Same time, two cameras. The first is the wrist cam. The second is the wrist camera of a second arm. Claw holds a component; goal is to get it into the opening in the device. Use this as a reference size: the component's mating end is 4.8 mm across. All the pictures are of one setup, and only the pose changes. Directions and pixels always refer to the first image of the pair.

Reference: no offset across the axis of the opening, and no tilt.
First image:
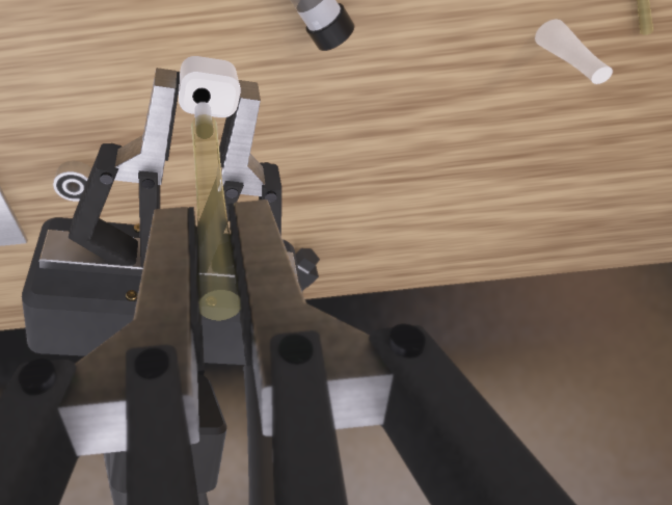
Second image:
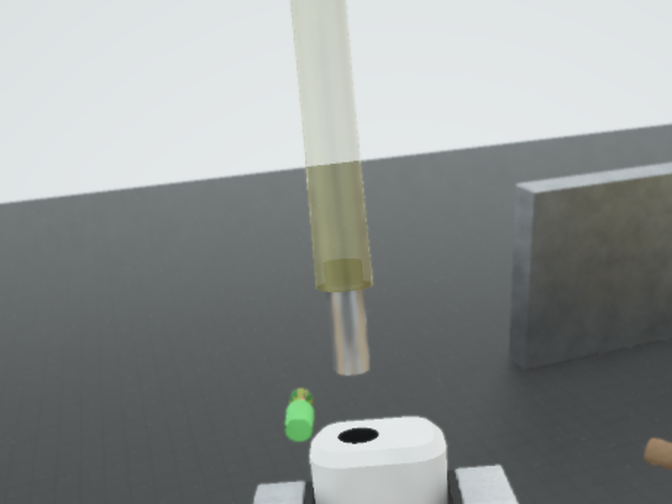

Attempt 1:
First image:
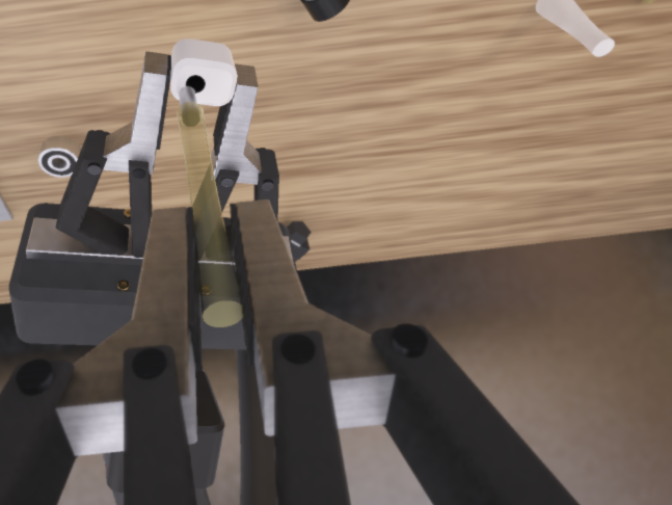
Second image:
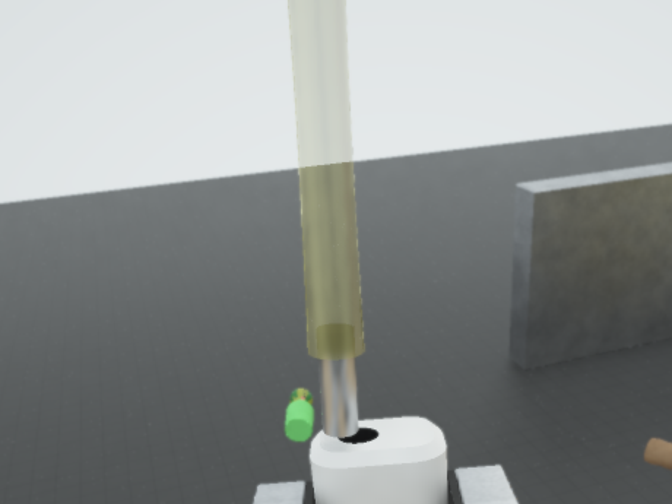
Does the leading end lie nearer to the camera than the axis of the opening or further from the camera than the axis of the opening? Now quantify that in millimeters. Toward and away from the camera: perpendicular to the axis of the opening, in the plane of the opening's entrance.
Further, 2 mm

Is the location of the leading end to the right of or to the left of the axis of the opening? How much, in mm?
Left, 3 mm
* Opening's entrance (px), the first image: [195, 84]
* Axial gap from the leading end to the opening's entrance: 2 mm

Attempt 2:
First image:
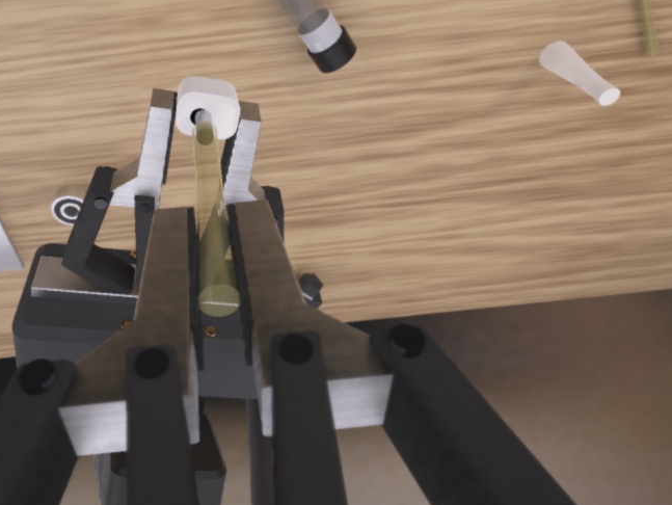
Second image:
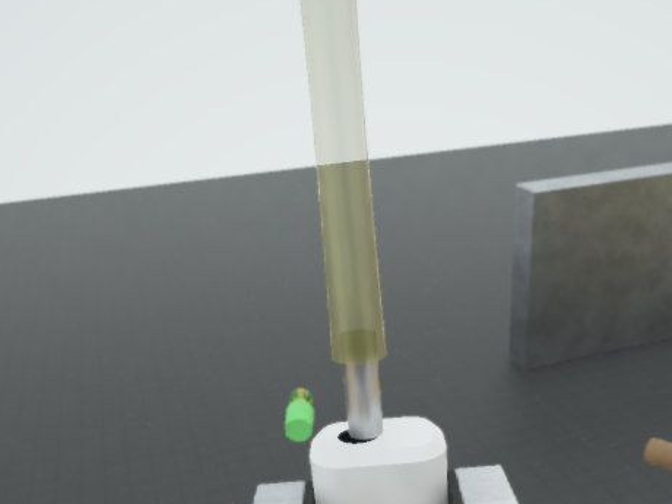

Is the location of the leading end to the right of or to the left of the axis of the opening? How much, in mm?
Right, 1 mm
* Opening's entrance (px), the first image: [199, 117]
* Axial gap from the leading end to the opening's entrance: 0 mm

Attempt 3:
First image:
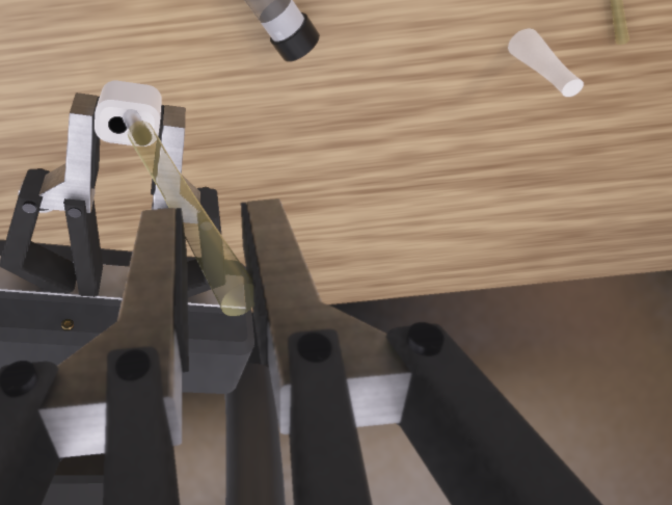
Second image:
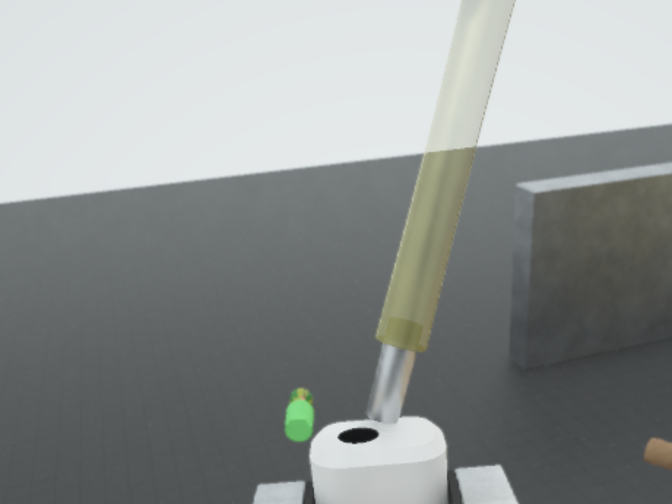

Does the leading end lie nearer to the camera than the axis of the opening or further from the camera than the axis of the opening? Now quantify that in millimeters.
Nearer, 4 mm

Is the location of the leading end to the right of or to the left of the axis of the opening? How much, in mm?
Right, 3 mm
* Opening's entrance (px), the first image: [117, 125]
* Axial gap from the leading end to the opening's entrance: 1 mm

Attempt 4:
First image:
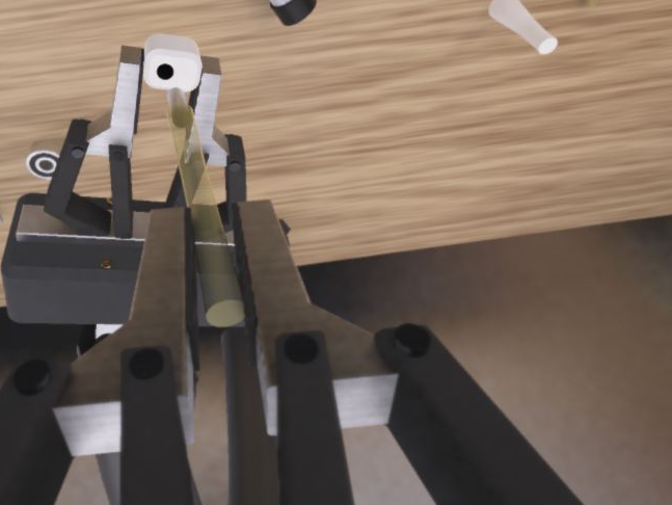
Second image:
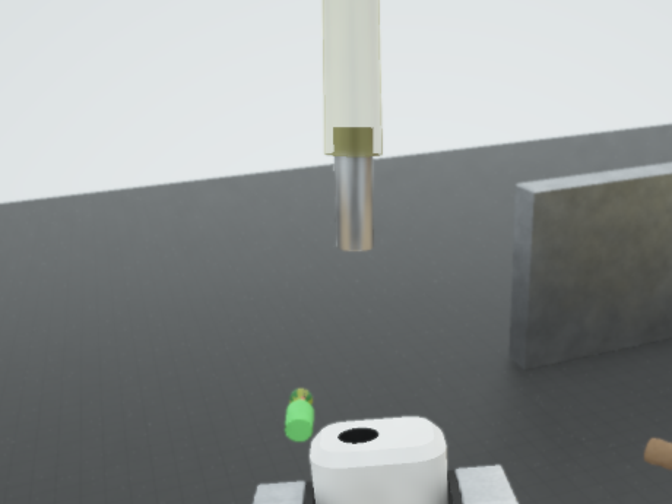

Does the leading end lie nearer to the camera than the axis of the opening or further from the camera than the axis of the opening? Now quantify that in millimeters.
Nearer, 3 mm

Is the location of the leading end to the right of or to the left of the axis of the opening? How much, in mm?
Right, 2 mm
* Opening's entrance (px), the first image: [165, 71]
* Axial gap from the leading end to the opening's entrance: 25 mm

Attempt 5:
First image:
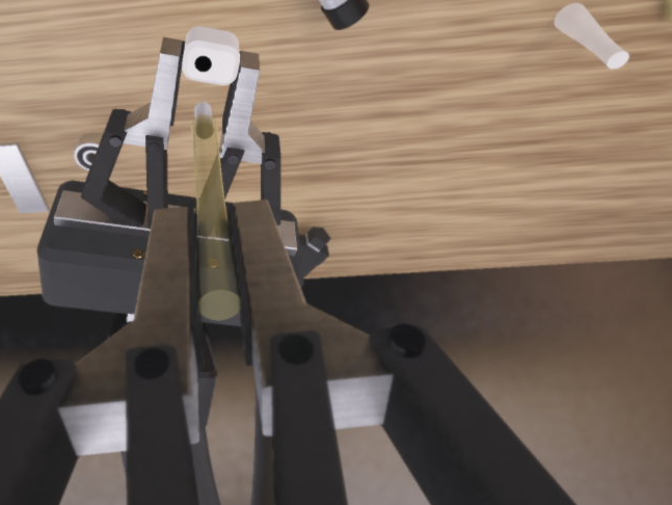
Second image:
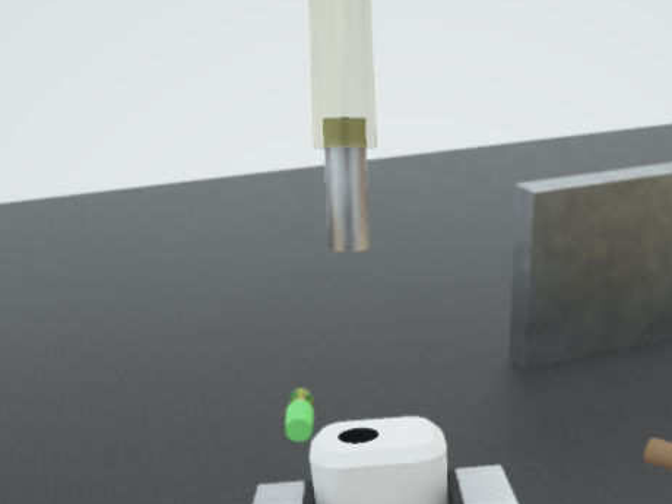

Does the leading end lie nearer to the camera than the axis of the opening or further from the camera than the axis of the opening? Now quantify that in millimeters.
Further, 4 mm

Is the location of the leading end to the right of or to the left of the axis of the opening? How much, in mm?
Right, 1 mm
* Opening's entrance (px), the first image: [203, 64]
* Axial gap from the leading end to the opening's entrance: 26 mm
